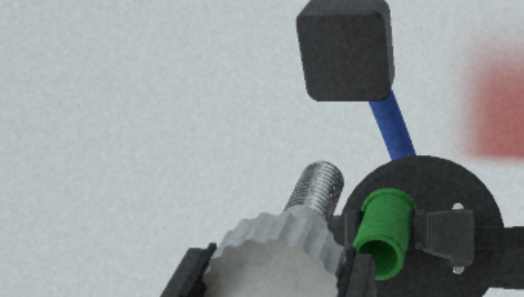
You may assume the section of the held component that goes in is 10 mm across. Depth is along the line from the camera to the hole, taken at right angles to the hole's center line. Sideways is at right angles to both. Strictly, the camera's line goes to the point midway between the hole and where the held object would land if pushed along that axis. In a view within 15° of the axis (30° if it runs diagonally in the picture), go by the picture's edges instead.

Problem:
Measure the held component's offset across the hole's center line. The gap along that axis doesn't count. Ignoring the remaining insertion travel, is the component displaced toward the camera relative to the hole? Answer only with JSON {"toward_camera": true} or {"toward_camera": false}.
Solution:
{"toward_camera": true}

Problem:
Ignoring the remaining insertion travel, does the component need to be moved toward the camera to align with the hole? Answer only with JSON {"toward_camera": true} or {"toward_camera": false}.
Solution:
{"toward_camera": false}

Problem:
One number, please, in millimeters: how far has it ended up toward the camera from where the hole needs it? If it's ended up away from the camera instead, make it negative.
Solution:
+21.0 mm

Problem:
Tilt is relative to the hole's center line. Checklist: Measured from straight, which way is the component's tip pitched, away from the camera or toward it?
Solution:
The tip is pitched 5° toward the camera.

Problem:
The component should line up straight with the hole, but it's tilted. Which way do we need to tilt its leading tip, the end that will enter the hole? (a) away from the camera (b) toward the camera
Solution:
a

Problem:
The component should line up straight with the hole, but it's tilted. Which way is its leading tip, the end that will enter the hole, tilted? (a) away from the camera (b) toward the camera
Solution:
b

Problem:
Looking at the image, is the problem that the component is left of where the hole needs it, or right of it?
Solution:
It's left of it.

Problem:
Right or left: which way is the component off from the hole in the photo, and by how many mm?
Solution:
Left, 19.2 mm

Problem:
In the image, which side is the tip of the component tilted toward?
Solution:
Left

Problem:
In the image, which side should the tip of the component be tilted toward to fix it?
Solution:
Right

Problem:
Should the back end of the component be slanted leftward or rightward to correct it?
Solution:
It should be slanted leftward.
